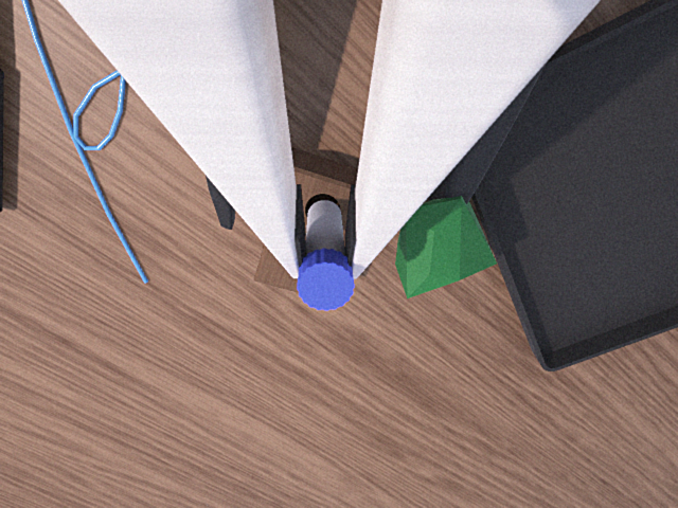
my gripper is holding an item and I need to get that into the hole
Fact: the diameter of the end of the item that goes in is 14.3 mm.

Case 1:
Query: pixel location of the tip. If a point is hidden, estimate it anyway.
(324, 215)

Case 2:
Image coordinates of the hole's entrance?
(322, 210)

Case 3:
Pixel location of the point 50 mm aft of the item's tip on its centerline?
(325, 276)

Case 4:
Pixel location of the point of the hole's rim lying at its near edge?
(323, 193)

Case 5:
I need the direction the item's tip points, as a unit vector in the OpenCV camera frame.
[-0.03, -0.48, 0.88]

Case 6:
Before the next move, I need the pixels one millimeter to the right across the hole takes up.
2.3

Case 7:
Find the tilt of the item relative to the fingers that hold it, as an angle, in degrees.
49°

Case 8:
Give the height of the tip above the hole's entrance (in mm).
2.2 mm

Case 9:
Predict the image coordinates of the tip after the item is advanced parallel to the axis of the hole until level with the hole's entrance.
(324, 213)

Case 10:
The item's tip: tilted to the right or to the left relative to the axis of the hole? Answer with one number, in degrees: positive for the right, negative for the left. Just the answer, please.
-1

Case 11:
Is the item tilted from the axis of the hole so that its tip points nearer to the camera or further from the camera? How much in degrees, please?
0°

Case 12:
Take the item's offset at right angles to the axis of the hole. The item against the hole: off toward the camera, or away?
away
